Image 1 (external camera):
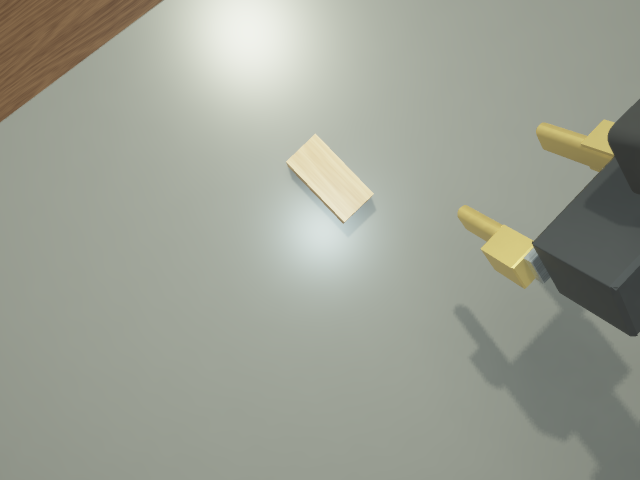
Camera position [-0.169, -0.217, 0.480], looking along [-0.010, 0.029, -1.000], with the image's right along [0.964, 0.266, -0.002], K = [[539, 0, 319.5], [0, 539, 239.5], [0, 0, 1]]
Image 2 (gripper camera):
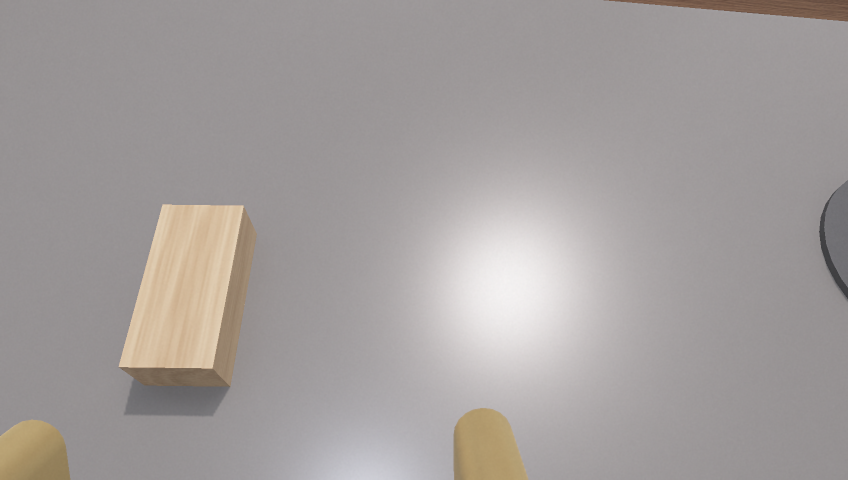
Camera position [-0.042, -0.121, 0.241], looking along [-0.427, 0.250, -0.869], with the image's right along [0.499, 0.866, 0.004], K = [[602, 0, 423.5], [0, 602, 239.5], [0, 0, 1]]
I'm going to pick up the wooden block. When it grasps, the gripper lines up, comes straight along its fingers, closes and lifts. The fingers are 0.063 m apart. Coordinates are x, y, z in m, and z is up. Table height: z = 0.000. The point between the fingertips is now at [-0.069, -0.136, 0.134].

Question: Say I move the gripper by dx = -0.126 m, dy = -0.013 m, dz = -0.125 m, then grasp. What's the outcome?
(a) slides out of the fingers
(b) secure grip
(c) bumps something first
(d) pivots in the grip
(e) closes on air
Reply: b

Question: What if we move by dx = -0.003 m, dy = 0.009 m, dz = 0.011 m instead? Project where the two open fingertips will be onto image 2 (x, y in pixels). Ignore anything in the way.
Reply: [91, 418] and [494, 408]

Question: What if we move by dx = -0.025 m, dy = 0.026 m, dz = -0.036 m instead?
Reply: [232, 350] and [485, 343]
